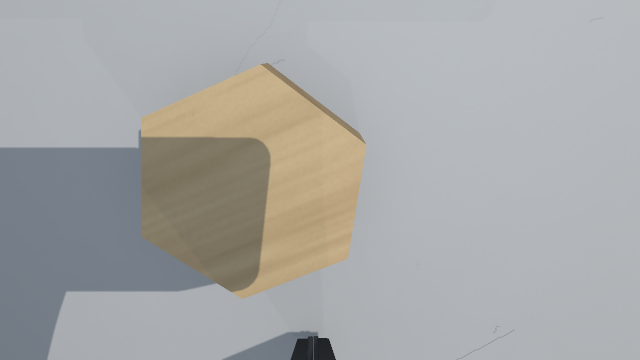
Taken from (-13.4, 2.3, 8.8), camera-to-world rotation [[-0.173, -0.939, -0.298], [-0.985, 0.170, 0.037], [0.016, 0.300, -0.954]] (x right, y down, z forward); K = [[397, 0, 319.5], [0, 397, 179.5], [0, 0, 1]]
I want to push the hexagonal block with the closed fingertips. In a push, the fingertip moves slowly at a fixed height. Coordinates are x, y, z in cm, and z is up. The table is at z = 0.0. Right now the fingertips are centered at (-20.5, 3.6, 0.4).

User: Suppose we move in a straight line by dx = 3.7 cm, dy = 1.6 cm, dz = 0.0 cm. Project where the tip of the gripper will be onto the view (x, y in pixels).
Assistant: (214, 228)

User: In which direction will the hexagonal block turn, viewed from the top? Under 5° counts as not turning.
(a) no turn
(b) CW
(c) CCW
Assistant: b
